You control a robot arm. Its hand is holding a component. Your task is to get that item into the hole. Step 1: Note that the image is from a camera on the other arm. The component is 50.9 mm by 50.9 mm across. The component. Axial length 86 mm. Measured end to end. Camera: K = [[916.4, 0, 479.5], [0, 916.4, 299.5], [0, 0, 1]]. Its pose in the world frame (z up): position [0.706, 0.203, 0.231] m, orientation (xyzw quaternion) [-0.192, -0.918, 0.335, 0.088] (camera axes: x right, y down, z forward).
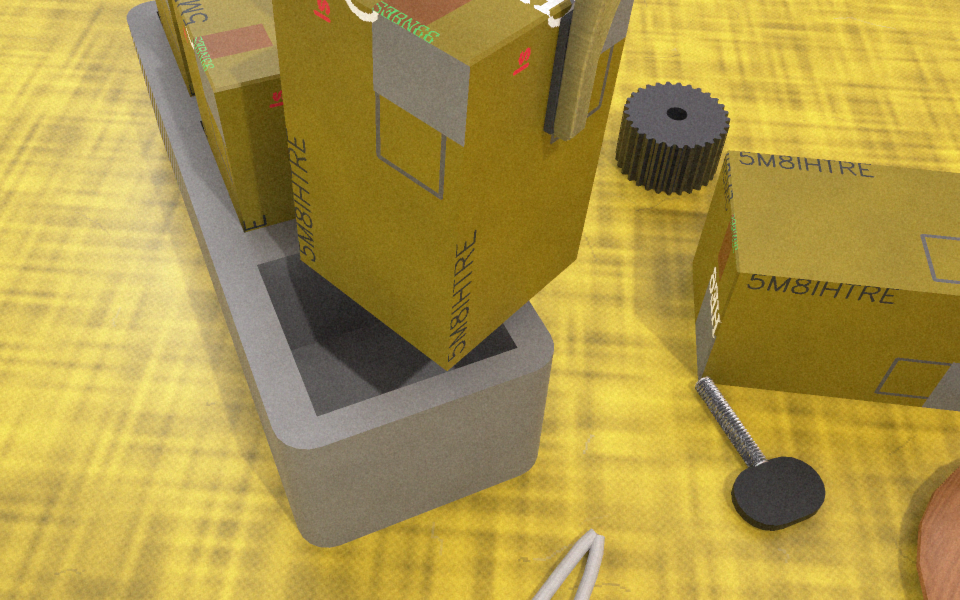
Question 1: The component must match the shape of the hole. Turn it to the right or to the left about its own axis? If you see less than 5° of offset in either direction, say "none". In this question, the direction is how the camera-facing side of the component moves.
left
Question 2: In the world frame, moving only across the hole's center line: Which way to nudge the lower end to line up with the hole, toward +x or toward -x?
+x
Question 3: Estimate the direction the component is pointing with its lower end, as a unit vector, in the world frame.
[0.04, -0.01, -1.00]
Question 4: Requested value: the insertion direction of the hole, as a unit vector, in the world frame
[0.00, 0.00, -1.00]
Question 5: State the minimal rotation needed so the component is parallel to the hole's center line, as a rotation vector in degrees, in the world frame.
[1, 2, 0]
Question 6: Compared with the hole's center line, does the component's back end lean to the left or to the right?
right
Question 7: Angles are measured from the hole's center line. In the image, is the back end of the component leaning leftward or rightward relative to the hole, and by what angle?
Rightward, 2°
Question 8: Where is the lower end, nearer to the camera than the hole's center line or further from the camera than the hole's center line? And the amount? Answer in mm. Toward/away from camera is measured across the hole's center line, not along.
10 mm further
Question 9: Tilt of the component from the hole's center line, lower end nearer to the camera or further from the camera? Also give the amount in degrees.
0°
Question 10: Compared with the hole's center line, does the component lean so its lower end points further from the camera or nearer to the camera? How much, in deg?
0°
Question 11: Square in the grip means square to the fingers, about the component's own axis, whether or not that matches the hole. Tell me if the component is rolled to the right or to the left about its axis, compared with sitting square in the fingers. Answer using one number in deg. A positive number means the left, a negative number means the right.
3
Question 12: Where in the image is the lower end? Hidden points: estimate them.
[440, 261]
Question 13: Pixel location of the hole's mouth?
[383, 305]
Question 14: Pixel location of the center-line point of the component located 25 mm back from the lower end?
[444, 190]
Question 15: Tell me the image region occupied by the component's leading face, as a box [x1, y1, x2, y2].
[304, 171, 572, 369]
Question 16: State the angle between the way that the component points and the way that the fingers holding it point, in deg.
0
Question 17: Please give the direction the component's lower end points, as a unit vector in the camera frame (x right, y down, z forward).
[-0.07, 0.65, 0.76]
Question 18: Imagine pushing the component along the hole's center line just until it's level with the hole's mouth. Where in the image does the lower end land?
[440, 274]
